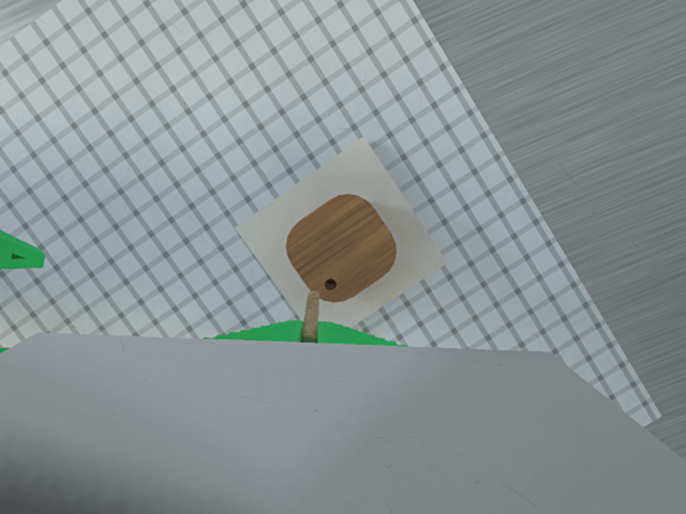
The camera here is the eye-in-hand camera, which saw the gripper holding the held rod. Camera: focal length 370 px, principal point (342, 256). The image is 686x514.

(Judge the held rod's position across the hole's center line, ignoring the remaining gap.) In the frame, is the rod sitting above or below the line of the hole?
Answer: Below
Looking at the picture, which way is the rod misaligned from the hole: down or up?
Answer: Down
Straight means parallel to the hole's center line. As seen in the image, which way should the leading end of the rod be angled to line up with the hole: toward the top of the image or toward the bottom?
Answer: bottom
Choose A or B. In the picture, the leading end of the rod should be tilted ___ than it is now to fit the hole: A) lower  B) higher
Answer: A
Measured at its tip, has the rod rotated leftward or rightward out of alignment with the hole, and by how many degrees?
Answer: Leftward, 3°
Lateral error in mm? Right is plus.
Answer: -5.9 mm
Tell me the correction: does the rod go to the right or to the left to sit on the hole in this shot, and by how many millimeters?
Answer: To the right, 5.9 millimeters
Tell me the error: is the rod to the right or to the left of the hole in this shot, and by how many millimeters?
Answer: To the left, 5.9 millimeters
